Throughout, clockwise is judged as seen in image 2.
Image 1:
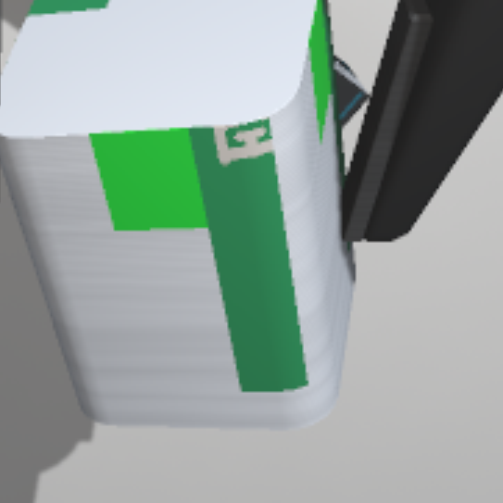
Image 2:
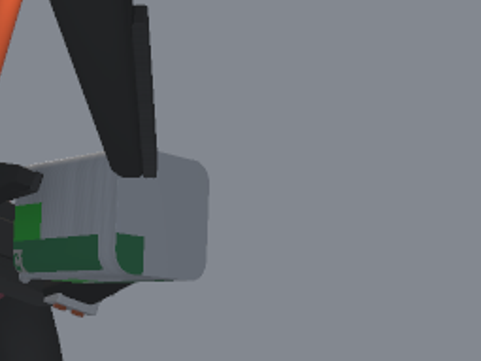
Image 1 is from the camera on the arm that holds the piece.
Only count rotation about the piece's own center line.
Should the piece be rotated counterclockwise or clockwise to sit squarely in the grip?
Clockwise
